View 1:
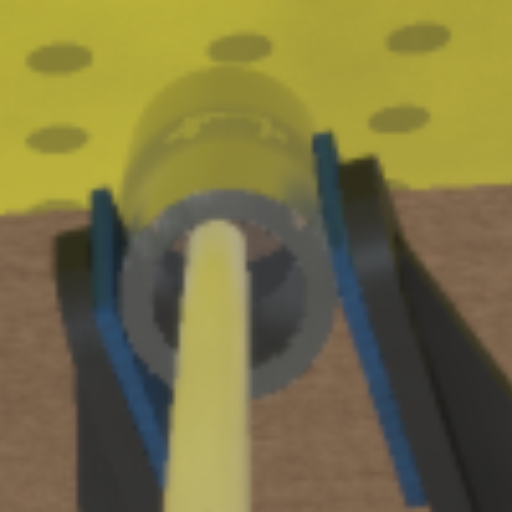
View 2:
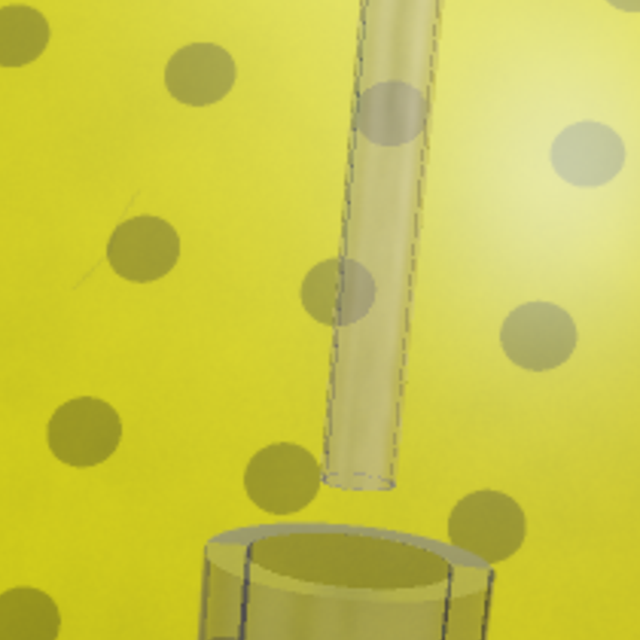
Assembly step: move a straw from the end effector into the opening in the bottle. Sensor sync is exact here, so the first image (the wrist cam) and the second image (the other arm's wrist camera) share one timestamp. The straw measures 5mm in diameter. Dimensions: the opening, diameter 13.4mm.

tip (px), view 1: (217, 249)
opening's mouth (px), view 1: (228, 296)
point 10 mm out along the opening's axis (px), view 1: (228, 318)
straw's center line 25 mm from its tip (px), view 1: (214, 304)
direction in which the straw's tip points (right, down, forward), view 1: [0.01, -0.20, 0.98]
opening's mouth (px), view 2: (349, 559)
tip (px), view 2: (358, 482)
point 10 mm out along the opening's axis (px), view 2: (364, 404)
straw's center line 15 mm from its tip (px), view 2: (379, 249)
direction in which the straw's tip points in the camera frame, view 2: [-0.08, 0.94, 0.34]
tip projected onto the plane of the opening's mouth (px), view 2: (352, 541)
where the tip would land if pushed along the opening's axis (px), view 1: (217, 241)
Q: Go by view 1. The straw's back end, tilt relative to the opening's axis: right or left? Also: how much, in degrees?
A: 0.3 degrees left
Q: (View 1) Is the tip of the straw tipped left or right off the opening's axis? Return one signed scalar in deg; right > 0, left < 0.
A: 0.3
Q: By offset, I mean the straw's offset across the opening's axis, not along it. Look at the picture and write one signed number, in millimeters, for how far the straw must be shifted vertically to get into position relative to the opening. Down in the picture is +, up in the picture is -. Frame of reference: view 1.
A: +5 mm
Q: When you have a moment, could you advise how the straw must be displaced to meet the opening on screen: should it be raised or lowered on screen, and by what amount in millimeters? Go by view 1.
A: Lowered, 5 mm
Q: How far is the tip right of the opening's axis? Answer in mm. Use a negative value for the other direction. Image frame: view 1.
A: -1
